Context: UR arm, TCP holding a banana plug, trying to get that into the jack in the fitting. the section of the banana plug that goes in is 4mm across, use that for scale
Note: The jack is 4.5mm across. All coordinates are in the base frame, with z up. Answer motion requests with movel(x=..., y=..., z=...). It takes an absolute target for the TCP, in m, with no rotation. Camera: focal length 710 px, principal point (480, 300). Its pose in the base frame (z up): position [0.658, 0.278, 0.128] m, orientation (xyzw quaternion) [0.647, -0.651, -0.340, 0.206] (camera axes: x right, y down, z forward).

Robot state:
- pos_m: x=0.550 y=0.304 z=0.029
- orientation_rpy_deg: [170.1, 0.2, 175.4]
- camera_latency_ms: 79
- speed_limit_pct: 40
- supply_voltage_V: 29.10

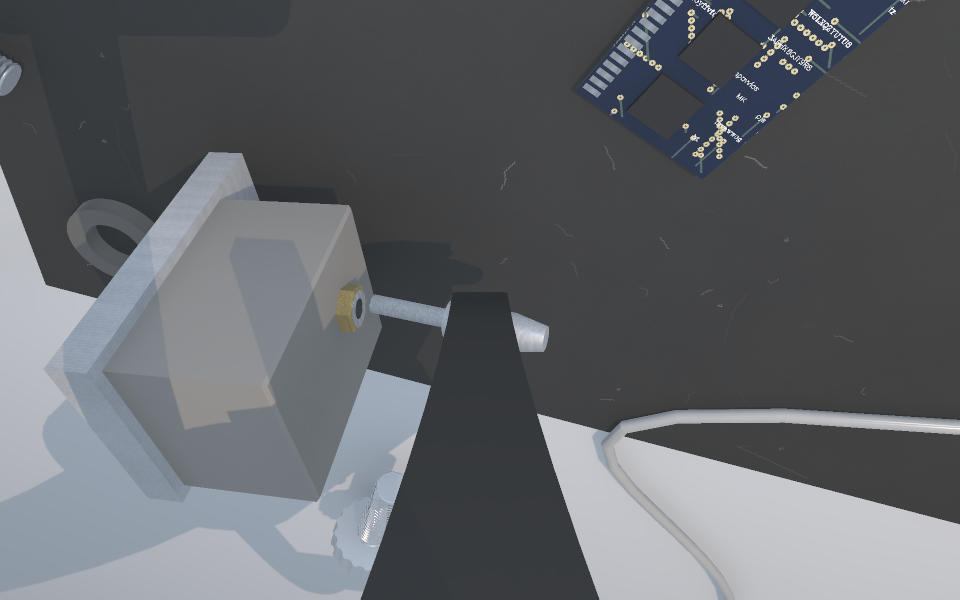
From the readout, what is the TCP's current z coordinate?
0.029
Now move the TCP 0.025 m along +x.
movel(x=0.575, y=0.304, z=0.029)
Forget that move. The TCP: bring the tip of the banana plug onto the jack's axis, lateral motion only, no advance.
movel(x=0.550, y=0.304, z=0.031)
